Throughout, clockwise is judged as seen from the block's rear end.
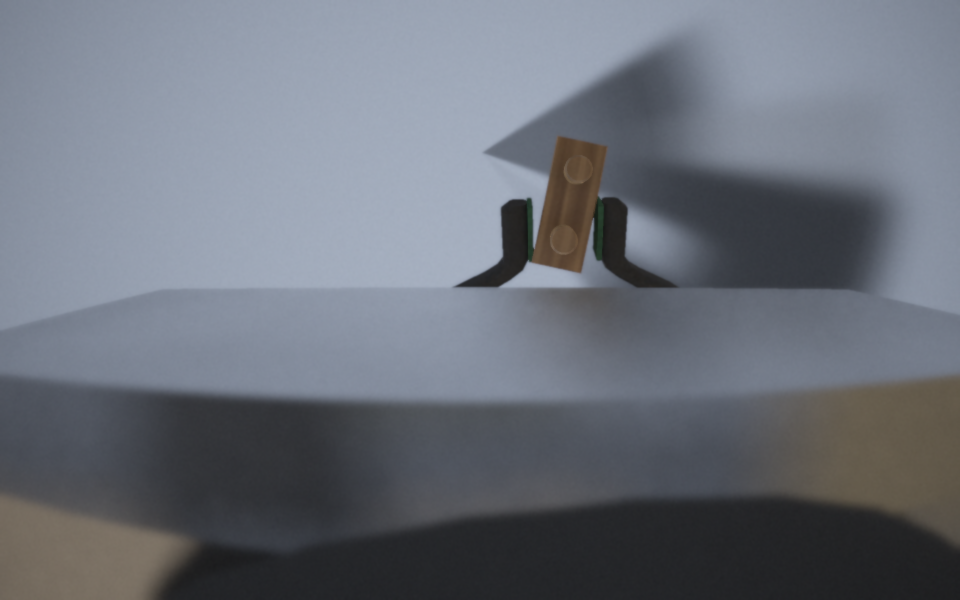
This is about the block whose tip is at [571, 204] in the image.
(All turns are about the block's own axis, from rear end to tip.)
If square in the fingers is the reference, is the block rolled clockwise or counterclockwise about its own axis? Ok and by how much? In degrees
counterclockwise, 13°
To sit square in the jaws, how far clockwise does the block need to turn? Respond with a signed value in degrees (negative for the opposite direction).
+13
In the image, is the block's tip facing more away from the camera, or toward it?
toward
